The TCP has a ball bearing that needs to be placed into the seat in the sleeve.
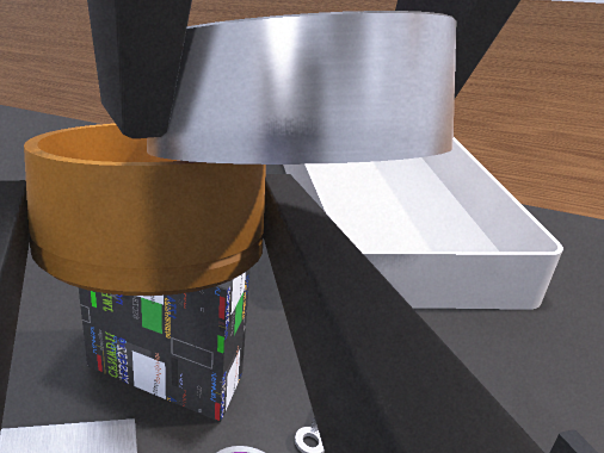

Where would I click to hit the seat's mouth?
(144, 139)
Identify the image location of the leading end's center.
(288, 147)
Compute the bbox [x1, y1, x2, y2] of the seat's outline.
[37, 123, 252, 162]
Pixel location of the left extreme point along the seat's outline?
(41, 139)
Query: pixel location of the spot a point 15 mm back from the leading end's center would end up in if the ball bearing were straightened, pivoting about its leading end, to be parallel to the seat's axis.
(293, 47)
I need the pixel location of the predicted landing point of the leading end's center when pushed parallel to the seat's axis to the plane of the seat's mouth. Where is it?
(287, 170)
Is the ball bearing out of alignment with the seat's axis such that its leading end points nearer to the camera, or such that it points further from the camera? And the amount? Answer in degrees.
nearer, 6°
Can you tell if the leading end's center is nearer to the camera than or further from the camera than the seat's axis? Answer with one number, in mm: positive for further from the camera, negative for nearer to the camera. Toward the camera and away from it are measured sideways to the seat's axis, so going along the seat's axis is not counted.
-26.9
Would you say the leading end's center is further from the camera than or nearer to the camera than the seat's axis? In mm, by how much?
nearer, 26.9 mm
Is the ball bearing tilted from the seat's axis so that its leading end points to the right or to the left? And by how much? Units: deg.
right, 2°
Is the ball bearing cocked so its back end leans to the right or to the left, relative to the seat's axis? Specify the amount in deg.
left, 2°
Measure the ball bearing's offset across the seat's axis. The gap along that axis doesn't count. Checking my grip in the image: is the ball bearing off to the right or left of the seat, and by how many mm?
Right, 25.3 mm
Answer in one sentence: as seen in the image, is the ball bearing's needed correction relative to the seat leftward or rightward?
Its needed correction is leftward.
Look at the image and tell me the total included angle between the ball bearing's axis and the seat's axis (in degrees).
6°
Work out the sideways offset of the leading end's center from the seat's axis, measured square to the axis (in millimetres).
36.9 mm
